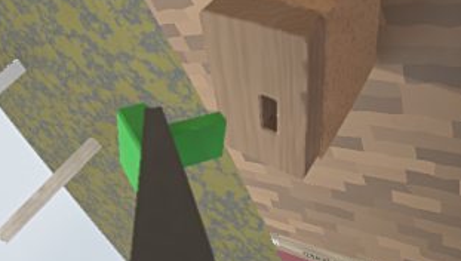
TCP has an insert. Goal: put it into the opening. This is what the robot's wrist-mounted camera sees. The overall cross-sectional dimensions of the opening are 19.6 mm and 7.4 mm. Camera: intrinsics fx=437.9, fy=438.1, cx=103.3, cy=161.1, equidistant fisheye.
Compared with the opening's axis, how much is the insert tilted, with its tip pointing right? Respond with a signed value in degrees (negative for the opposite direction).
31

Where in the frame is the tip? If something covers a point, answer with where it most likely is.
(221, 134)

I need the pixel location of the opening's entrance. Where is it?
(268, 115)

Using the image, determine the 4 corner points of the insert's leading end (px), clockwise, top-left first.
(219, 111), (227, 120), (222, 156), (215, 147)

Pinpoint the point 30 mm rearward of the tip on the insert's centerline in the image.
(148, 153)

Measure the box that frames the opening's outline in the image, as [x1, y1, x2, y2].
[259, 95, 276, 134]

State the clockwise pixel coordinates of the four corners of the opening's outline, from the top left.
(259, 95), (275, 101), (276, 134), (262, 128)

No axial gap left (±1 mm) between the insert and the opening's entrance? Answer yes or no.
no

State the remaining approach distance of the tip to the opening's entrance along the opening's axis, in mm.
23.0 mm

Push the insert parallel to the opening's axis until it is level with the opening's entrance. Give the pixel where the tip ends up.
(251, 97)

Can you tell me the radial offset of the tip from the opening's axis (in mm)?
10.5 mm
